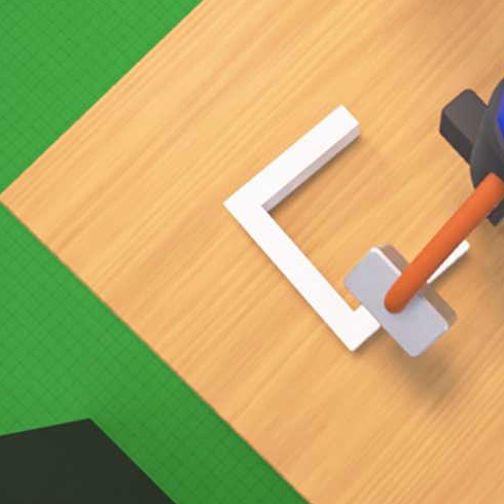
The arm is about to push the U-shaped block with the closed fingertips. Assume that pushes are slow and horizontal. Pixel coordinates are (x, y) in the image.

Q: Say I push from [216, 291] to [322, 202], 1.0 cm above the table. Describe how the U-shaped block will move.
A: It slides, and turns clockwise by about 25° (seen from above).
